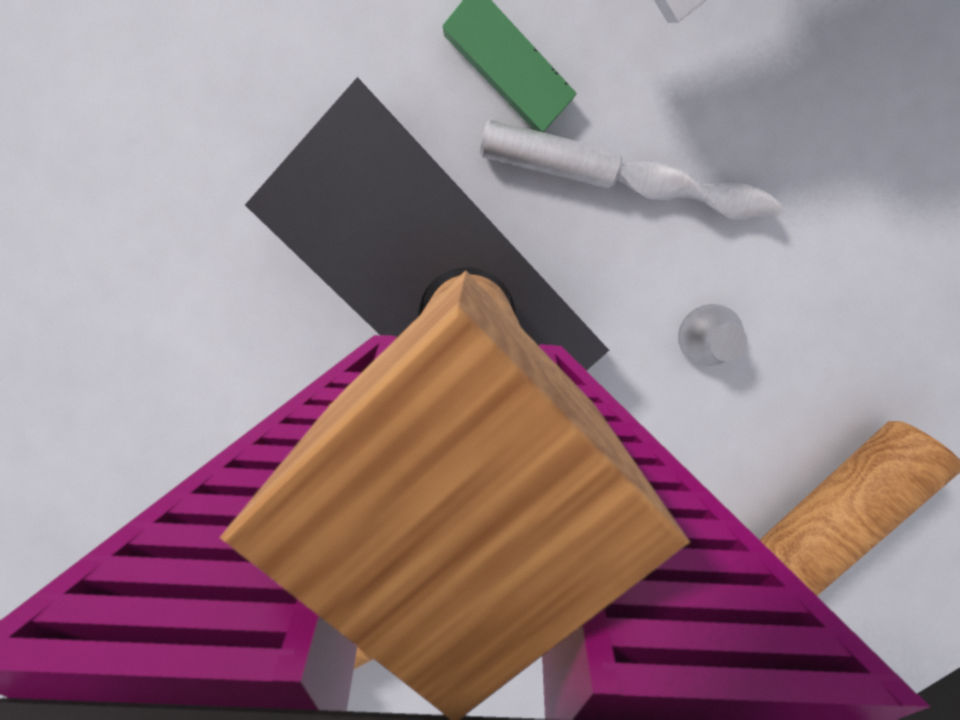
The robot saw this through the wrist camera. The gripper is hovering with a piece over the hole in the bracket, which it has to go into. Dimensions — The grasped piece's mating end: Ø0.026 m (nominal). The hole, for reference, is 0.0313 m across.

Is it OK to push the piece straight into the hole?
Yes. It's lined up and straight, so push it straight in.
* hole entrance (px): (467, 317)
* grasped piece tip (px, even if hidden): (469, 315)
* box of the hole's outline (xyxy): [418, 267, 515, 363]
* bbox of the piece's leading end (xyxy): [435, 280, 503, 348]
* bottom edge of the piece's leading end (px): (469, 349)
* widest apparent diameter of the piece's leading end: 69 px
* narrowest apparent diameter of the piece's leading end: 68 px
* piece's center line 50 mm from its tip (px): (467, 353)
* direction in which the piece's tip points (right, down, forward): [-0.01, -0.25, 0.97]
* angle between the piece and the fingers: 28°
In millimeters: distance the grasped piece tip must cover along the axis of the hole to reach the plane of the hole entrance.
Hard to tell from nearly end-on: probably 0 to 15 mm. A look from the side would help.
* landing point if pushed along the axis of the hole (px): (469, 314)
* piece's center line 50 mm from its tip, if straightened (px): (467, 353)
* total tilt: 0°
